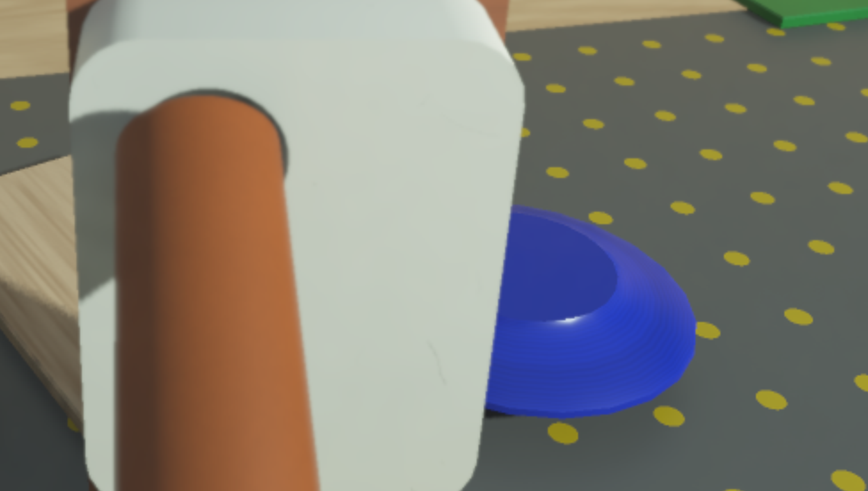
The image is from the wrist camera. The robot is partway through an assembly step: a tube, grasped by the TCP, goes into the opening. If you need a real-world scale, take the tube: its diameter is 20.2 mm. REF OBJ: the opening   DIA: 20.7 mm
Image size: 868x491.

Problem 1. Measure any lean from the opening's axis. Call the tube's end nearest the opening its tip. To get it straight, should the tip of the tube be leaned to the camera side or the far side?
Lean it 20° to the far side.

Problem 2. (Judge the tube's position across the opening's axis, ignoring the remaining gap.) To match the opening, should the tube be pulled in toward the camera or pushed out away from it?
Pushed out

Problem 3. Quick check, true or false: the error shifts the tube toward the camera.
True

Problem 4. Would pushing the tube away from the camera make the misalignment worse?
No

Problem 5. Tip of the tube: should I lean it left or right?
Right.

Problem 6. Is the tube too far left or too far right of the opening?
left

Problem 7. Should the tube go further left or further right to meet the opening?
right
